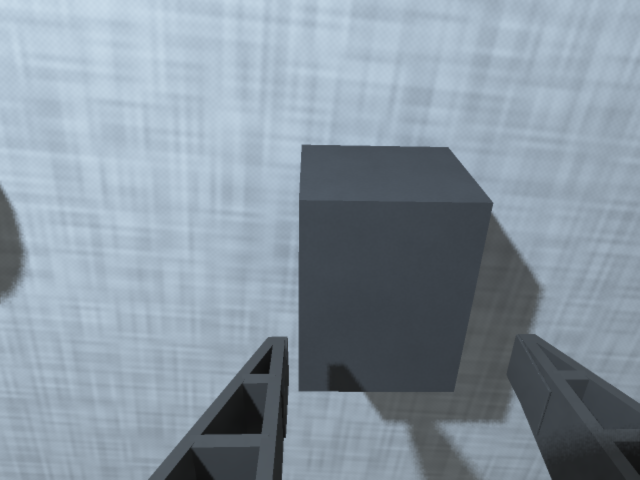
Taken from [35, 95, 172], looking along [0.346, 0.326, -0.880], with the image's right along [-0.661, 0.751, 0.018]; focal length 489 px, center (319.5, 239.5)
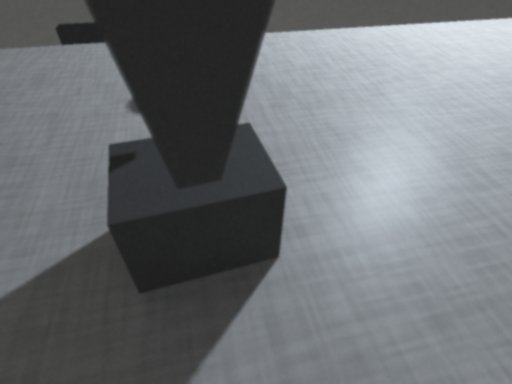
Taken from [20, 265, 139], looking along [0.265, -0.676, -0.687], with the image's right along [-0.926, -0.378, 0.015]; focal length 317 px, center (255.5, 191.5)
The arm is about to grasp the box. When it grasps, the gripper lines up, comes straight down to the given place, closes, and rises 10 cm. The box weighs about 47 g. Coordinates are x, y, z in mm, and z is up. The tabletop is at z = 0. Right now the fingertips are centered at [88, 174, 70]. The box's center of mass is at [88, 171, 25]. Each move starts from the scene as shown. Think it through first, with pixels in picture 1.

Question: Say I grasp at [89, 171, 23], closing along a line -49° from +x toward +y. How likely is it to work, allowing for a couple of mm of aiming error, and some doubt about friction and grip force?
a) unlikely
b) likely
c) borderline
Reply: Open fingertips: [286, 263] and [456, 262]
Their height above the table: 23 mm
Way in: clear.
The fingers overlap it by 27 mm from their tips.
Width at the pads: 53 mm
Once gripped, the pads press on it head-on.
Weight: about 47 g
Center of mass: [375, 265], 1 mm horizontally from the middle of where it's gripped
The pads can hold that.
Answer: b

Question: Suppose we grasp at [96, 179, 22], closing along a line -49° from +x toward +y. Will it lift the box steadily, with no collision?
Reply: Open fingertips: [290, 287] and [455, 286]
Their height above the table: 22 mm
Way in: clear.
The fingers overlap it by 27 mm from their tips.
Width at the pads: 53 mm
Once gripped, the pads press on it head-on.
Weight: about 47 g
Center of mass: [375, 265], 11 mm horizontally from the middle of where it's gripped
The pads can hold that.
Answer: Yes.

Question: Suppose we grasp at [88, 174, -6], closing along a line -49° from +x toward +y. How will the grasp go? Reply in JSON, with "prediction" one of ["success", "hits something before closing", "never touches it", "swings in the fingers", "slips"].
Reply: Open fingertips: [295, 229] and [444, 228]
Their height above the table: -6 mm
Way in: a finger hits the table at [450, 219].
Answer: {"prediction": "hits something before closing"}

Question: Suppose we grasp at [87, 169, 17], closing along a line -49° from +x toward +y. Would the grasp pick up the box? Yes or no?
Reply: Open fingertips: [286, 250] and [453, 249]
Their height above the table: 17 mm
Way in: clear.
The fingers overlap it by 33 mm from their tips.
Width at the pads: 53 mm
Once gripped, the pads press on it head-on.
Weight: about 47 g
Center of mass: [375, 265], 1 mm horizontally from the middle of where it's gripped
The pads can hold that.
Answer: Yes

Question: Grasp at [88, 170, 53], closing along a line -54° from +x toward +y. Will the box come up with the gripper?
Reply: Open fingertips: [280, 305] and [481, 318]
Their height above the table: 53 mm
Way in: clear.
Between the pads: nothing. They close 3 mm short of it.
Answer: No.

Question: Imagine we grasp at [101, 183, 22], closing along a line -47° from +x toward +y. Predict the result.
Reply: Open fingertips: [291, 304] and [454, 299]
Their height above the table: 22 mm
Way in: clear.
The fingers overlap it by 28 mm from their tips.
Width at the pads: 53 mm
Once gripped, the pads press on it head-on.
Weight: about 47 g
Center of mass: [375, 265], 18 mm horizontally from the middle of where it's gripped
The pads can hold that.
Answer: It's held firmly, and lifts cleanly.

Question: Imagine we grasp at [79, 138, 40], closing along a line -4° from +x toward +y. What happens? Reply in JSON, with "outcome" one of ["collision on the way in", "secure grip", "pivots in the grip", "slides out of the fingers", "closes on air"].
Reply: Open fingertips: [252, 271] and [400, 139]
Their height above the table: 40 mm
Way in: clear.
The fingers overlap it by 10 mm from their tips.
They meet a corner or a slope.
That's too steep for friction to hold.
Answer: {"outcome": "slides out of the fingers"}

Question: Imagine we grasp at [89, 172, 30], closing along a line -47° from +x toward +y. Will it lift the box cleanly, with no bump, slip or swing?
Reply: Open fingertips: [287, 279] and [464, 273]
Their height above the table: 30 mm
Way in: clear.
The fingers overlap it by 19 mm from their tips.
Width at the pads: 53 mm
Once gripped, the pads press on it head-on.
Weight: about 47 g
Center of mass: [375, 265], 2 mm horizontally from the middle of where it's gripped
The pads can hold that.
Answer: Yes
